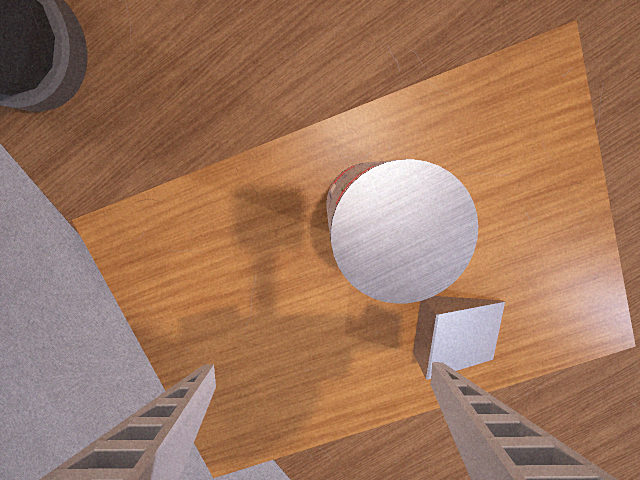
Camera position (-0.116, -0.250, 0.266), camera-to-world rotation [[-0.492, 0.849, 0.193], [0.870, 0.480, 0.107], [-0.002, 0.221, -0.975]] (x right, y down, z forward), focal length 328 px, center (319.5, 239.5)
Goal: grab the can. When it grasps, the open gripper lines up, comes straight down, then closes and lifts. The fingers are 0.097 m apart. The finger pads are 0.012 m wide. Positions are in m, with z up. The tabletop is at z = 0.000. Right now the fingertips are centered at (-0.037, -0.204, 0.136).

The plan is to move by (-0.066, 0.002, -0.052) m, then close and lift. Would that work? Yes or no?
Yes
